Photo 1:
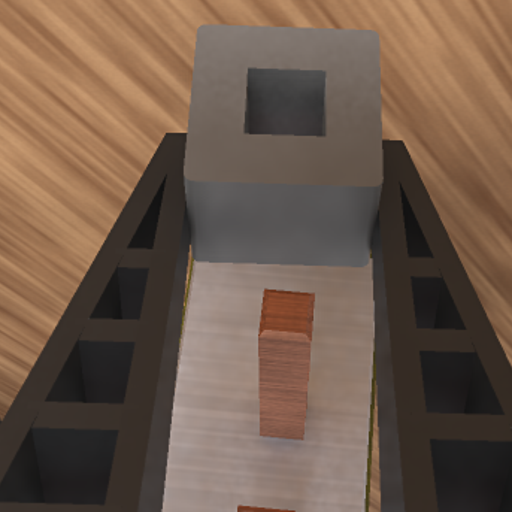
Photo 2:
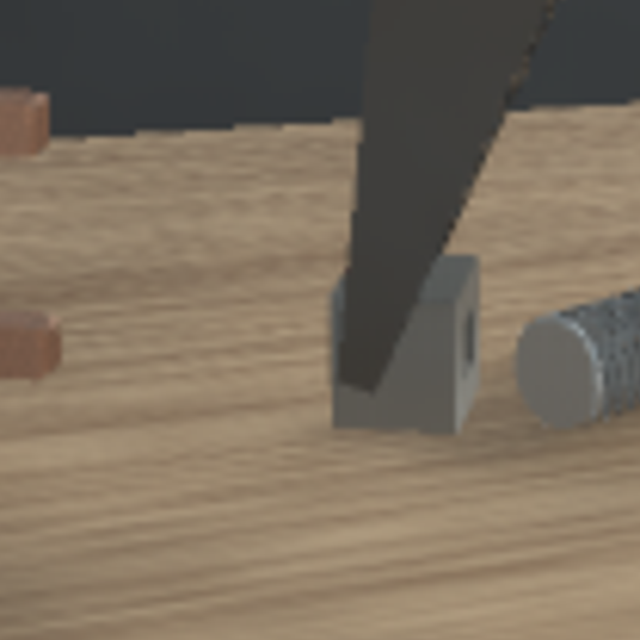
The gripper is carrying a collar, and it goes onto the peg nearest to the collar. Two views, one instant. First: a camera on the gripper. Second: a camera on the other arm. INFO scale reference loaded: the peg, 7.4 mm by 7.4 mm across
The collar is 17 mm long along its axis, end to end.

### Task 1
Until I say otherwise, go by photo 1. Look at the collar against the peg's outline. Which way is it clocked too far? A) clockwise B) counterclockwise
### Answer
B
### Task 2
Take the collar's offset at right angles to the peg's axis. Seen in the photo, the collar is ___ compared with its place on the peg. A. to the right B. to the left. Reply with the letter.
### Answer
B
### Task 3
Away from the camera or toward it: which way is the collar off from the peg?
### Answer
toward
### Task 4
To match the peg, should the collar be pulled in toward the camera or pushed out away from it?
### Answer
Pushed out
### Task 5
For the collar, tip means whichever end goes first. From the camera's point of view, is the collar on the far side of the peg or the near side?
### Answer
The near side
